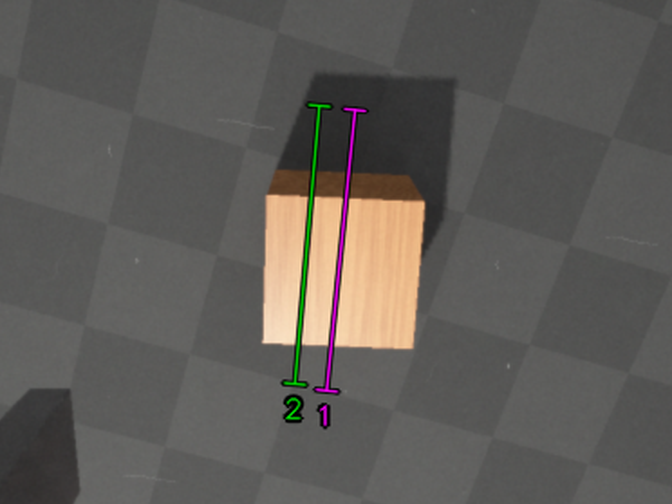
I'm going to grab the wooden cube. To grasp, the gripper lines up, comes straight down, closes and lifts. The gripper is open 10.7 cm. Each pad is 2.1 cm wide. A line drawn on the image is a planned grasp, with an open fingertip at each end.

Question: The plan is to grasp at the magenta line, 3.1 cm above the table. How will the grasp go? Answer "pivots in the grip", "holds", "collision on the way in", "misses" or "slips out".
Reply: holds
